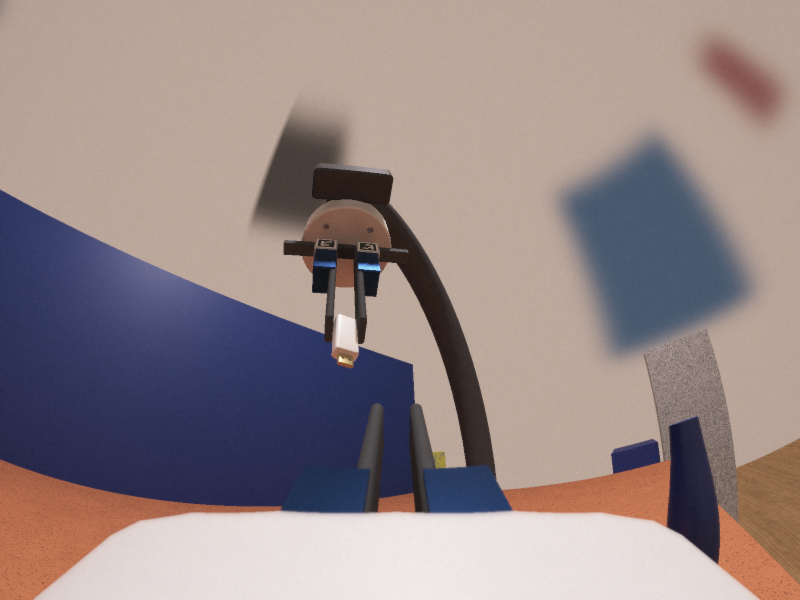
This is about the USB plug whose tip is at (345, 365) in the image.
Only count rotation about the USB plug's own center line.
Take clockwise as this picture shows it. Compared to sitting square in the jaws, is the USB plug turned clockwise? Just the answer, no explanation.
yes
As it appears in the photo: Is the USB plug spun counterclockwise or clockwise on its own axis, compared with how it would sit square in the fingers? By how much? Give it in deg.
clockwise, 18°
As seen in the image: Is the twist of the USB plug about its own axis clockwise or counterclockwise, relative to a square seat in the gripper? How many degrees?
clockwise, 18°
